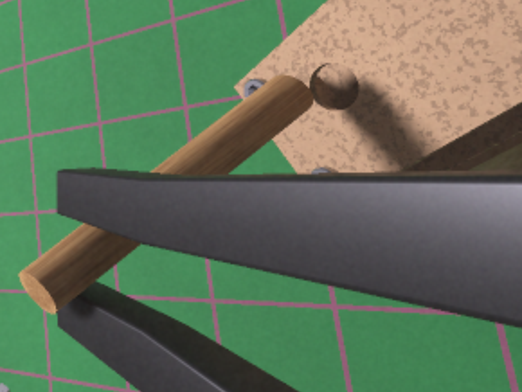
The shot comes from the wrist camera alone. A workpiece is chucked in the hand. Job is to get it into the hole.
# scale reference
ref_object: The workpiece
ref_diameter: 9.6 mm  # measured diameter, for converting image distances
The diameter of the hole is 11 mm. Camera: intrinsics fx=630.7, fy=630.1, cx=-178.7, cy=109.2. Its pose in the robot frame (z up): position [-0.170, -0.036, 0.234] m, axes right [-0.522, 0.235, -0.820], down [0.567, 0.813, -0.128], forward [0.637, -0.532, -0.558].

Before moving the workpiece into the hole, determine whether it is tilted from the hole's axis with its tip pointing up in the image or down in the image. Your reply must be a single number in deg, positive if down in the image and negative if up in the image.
-24
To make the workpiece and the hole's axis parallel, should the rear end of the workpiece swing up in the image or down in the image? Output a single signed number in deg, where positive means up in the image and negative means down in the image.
24
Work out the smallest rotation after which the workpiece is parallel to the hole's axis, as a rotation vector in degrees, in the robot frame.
[19, -12, -9]
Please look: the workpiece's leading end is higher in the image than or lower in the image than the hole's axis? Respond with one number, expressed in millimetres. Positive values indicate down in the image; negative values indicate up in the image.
0.0
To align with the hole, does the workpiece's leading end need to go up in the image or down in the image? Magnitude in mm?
0.0 mm
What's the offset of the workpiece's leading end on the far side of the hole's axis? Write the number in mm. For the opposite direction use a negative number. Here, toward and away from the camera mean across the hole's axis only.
-0.2
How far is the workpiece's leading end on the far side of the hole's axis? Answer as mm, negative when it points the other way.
-0.2
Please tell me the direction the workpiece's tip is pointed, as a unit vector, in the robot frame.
[-0.58, -0.35, -0.74]
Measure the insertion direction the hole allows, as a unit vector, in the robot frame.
[-0.44, 0.00, -0.90]
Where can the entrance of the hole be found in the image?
(333, 86)
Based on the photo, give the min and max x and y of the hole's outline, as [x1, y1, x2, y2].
[309, 62, 358, 110]
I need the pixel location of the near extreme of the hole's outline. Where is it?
(358, 82)
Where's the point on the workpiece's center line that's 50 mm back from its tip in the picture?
(129, 220)
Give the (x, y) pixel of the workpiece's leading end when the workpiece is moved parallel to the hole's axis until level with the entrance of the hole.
(334, 86)
